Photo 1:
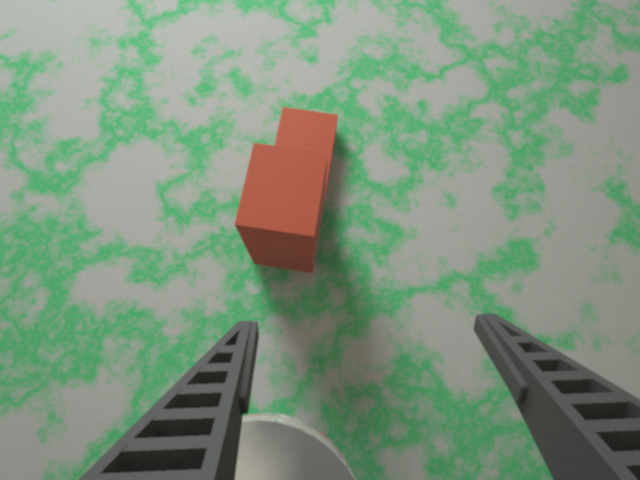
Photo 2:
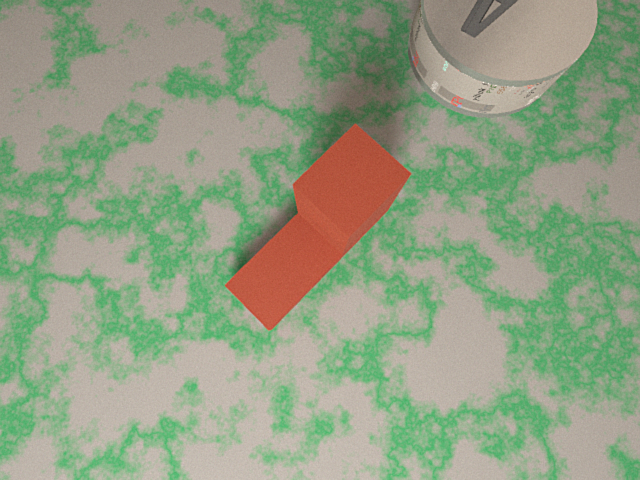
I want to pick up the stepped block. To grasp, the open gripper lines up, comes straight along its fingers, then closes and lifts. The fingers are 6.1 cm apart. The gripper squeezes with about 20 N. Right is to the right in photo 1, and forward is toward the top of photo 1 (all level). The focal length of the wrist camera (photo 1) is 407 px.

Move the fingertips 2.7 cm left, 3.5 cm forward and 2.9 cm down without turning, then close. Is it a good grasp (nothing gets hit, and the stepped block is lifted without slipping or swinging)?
No.

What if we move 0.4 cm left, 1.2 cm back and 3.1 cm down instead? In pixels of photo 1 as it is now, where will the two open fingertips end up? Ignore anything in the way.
(257, 375) and (433, 368)

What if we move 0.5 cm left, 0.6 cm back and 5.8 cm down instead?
(261, 358) and (409, 353)

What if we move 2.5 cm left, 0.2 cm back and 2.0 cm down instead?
(189, 340) and (377, 334)

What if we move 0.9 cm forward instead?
(260, 295) and (470, 289)
